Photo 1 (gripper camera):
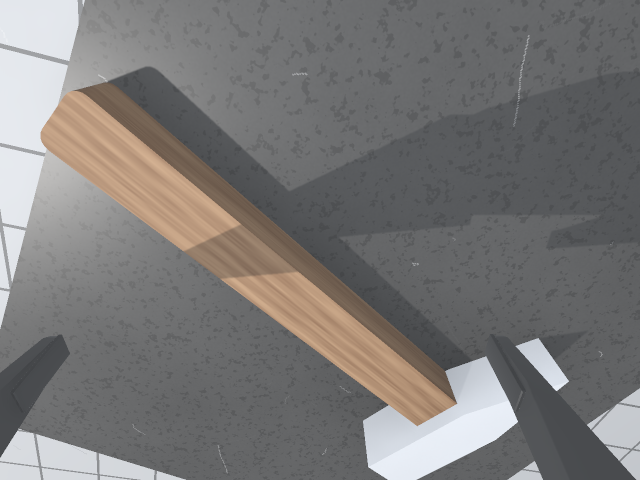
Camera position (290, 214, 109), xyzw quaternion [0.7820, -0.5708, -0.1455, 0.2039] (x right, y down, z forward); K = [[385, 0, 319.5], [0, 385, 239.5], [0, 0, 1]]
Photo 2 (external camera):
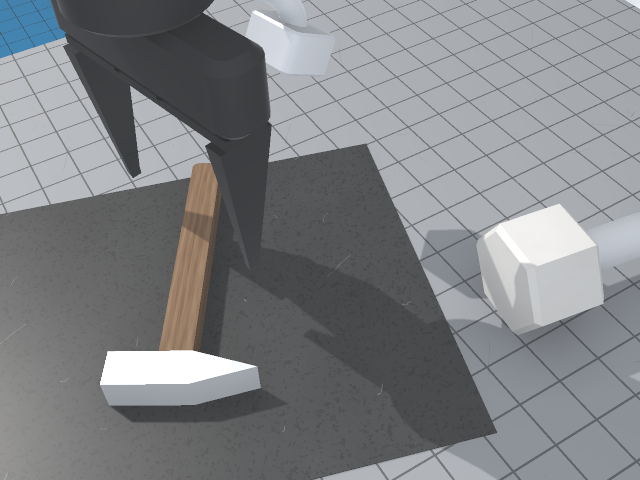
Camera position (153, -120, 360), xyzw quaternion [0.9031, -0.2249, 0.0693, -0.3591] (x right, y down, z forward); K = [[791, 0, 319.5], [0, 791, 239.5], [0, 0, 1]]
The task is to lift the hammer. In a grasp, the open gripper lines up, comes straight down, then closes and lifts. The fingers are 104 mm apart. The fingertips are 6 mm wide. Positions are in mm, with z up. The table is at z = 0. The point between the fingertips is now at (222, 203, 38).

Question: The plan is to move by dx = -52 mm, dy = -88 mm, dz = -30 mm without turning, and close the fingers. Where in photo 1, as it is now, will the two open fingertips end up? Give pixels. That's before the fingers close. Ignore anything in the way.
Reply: (332, 428) and (583, 427)

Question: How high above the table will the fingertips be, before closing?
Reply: 8 mm

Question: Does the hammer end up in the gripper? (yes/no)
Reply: yes

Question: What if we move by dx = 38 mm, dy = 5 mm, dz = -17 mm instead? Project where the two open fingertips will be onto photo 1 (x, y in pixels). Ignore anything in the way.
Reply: (86, 176) and (522, 177)
